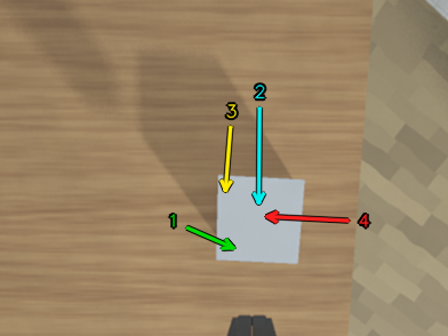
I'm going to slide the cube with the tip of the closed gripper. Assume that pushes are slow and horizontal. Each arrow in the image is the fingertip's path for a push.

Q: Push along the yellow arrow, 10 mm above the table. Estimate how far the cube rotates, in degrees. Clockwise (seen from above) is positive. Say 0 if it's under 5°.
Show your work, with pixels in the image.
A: The push goes from [230, 127] to [225, 190].
In the image, it goes mostly down.
The center of mass is at [258, 217].
The push's line passes left of the center of mass.
Pushing down, left of the center of mass, turns it counterclockwise.
Answer: -20
